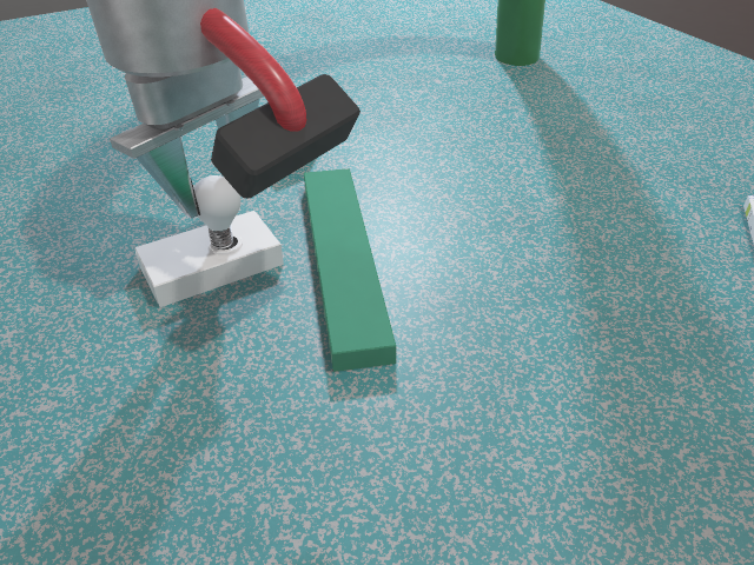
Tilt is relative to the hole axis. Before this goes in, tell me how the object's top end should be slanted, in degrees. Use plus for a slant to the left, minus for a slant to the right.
+2°

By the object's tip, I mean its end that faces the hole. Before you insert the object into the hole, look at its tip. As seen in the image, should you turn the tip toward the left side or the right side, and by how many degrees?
The right side, 2 degrees

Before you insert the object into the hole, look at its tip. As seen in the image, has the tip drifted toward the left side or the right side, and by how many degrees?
The left side, 2 degrees

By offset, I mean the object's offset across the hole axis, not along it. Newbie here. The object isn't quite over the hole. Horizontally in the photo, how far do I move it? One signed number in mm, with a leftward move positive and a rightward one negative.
-2.2 mm

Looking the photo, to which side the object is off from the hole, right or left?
Left
